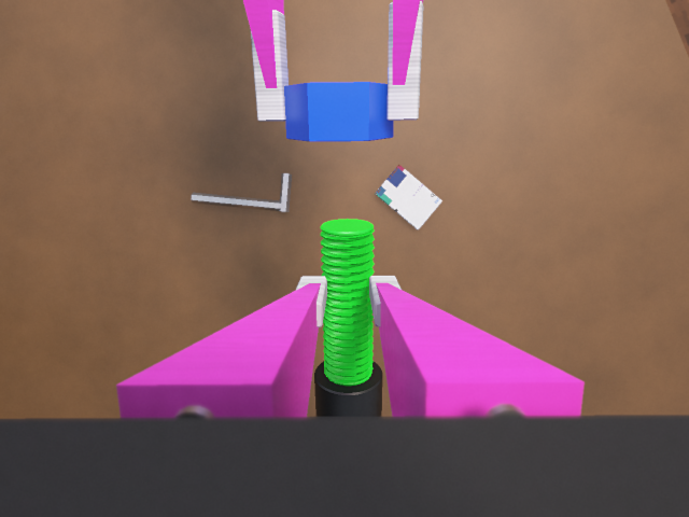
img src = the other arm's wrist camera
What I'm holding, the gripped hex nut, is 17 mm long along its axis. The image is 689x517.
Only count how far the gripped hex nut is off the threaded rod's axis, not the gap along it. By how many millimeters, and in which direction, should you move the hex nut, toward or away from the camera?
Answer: 5 mm toward the camera

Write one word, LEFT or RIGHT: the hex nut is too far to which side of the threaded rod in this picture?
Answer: LEFT
